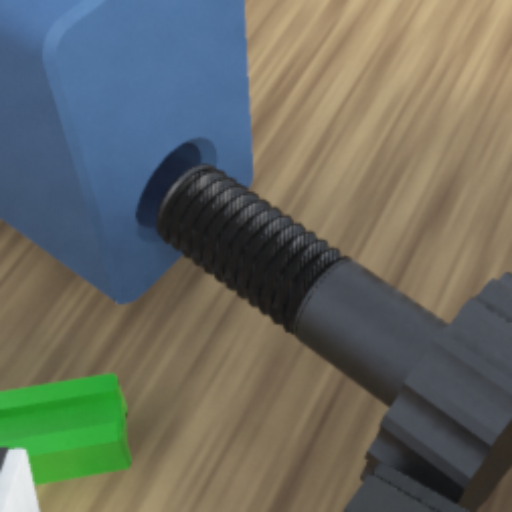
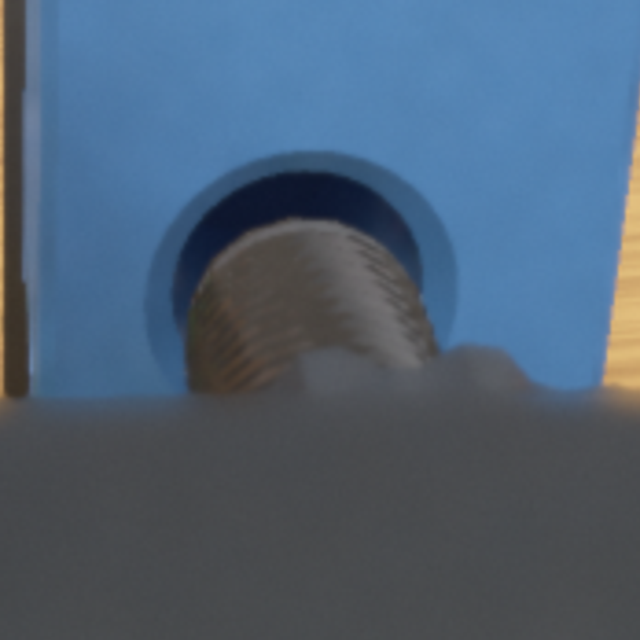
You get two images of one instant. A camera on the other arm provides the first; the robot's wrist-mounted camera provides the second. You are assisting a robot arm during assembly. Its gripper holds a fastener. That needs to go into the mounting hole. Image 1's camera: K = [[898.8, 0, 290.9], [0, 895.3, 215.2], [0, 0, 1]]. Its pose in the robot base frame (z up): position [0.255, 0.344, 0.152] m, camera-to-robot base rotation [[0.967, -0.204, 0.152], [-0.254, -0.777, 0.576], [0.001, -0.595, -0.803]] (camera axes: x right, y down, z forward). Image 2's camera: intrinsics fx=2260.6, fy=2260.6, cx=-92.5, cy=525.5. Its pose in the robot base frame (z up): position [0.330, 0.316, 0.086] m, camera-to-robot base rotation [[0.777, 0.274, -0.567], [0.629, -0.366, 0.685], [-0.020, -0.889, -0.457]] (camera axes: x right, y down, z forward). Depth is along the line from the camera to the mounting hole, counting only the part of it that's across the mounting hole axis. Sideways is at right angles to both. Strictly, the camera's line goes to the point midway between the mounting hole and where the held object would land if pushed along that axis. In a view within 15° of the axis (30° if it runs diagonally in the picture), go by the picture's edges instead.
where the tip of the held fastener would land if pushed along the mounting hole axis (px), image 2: (298, 318)
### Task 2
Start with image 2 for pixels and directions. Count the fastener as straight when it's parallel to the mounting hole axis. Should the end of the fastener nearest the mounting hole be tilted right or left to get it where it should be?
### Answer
left
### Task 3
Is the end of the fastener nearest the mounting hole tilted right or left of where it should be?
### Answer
right
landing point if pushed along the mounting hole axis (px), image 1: (178, 195)
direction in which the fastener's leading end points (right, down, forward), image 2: [0.08, -0.43, 0.90]
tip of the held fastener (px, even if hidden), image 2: (302, 328)
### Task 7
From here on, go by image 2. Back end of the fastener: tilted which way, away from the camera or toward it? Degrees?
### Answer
Toward the camera, 3°
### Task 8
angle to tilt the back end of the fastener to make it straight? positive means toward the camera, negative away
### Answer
-3°
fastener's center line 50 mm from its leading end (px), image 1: (420, 366)
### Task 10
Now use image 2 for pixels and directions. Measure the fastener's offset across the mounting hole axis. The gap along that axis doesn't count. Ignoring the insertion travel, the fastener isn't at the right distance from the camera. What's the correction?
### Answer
Bring it closer to the camera.
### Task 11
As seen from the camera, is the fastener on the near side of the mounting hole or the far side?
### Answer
far
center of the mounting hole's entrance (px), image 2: (300, 301)
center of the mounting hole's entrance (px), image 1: (177, 191)
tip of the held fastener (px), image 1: (186, 200)
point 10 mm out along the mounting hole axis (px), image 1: (221, 219)
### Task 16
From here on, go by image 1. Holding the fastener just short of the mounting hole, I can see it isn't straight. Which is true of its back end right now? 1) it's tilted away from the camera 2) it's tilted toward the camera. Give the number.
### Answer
2
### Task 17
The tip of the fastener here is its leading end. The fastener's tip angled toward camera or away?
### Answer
away
